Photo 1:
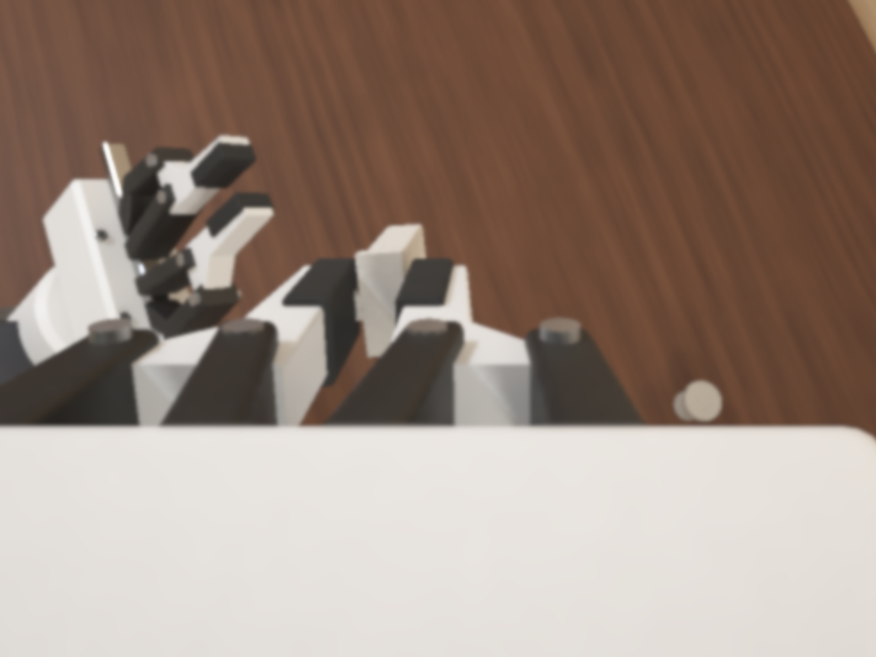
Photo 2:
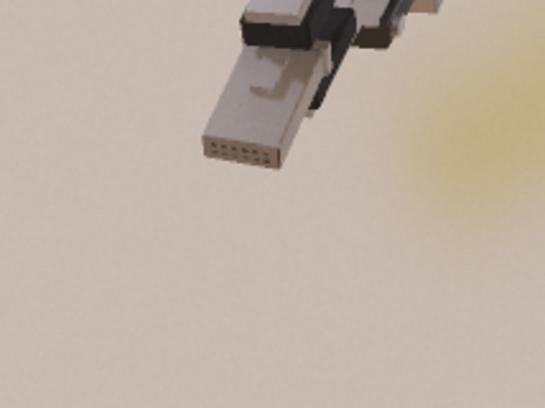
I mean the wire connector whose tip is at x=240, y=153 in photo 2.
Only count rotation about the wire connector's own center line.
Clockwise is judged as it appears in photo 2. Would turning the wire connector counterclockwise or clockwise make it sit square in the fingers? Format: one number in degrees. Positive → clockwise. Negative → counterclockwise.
-5
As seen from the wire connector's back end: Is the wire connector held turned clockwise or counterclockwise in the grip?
counterclockwise
